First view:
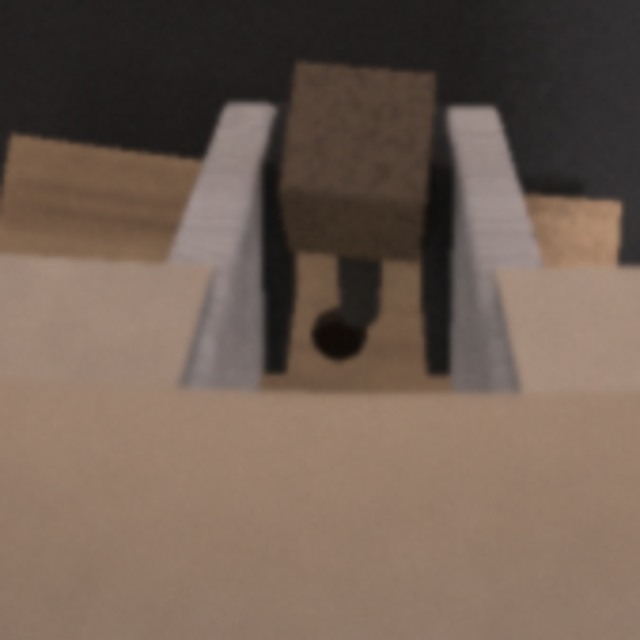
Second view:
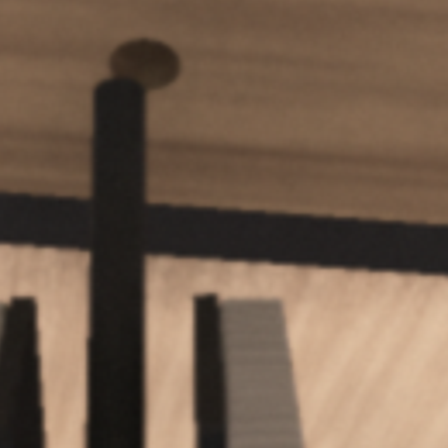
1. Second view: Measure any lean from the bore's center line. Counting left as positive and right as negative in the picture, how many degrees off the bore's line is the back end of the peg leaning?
-3°
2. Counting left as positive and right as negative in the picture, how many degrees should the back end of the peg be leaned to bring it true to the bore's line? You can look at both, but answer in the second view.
3°
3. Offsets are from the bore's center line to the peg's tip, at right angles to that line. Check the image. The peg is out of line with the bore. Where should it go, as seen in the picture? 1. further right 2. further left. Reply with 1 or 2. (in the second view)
1
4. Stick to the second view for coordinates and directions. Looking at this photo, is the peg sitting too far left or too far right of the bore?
It's sitting too far left.
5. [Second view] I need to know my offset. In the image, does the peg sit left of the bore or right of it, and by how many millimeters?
Left of it, 2 mm
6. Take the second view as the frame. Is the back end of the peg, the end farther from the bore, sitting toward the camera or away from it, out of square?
Away from it
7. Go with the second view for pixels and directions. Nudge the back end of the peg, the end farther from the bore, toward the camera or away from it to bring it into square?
Toward the camera
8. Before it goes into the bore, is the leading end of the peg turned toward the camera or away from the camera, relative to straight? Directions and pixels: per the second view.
toward
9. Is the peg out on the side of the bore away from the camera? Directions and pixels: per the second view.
Yes
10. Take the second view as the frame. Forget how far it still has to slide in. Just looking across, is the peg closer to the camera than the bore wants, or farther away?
farther away
